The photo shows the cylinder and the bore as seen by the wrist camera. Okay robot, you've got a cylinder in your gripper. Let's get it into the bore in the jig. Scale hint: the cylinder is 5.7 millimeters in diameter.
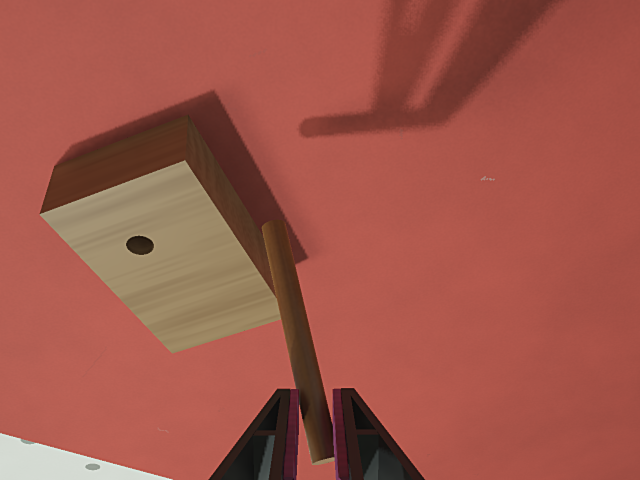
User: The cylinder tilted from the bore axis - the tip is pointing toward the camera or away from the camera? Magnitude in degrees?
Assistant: Toward, 16°
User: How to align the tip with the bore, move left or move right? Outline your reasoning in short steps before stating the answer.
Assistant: Tip at (273, 226), bore at (140, 245)
Gap along the axis ≈ 7.9 mm
Pushed straight in, it lands at (271, 204)
Its miss has a component of 130.4 px right
Scale that way ≈ 4.09 px/mm
Offset = 130.4 / 4.09 = 31.9 mm
Answer: Left
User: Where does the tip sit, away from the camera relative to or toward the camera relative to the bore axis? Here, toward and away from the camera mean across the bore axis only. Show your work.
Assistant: Tip at (273, 226), bore at (140, 245)
Gap along the axis ≈ 7.9 mm
Pushed straight in, it lands at (271, 204)
Its miss has a component of 45.6 px toward the camera
Scale that way ≈ 2.94 px/mm
Offset = 45.6 / 2.94 = 15.5 mm
Answer: Toward
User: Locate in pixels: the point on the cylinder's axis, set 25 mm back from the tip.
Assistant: (295, 324)
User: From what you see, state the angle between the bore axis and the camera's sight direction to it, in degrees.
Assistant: 45°
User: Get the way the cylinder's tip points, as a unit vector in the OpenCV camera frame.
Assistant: [-0.22, -0.86, 0.45]
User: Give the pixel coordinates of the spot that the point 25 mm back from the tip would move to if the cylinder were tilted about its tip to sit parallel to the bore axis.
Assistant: (280, 308)
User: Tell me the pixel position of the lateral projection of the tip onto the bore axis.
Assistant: (137, 268)
